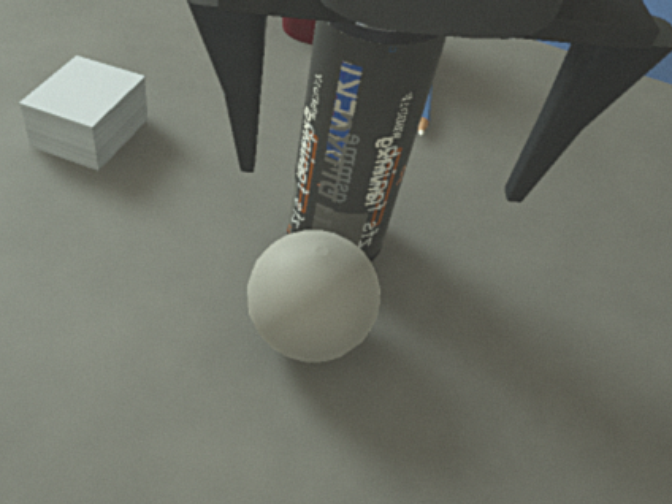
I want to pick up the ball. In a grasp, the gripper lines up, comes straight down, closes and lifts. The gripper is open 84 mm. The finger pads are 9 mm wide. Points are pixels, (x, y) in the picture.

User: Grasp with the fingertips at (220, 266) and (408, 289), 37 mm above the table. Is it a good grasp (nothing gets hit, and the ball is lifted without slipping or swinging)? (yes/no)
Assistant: yes
